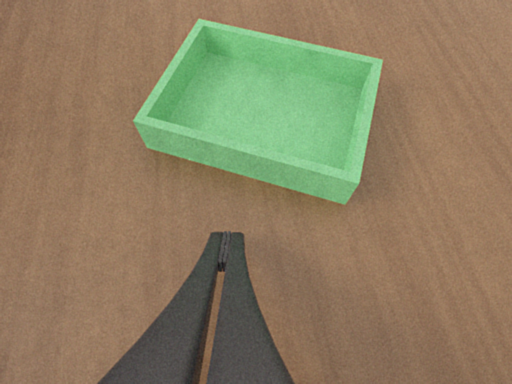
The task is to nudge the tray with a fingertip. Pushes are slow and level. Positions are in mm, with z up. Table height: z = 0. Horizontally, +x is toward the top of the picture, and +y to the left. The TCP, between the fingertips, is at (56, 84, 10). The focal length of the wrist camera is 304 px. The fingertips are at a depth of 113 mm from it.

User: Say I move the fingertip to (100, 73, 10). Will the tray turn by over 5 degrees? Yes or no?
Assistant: No

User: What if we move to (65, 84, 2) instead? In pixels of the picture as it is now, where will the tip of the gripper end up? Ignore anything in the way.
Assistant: (230, 220)
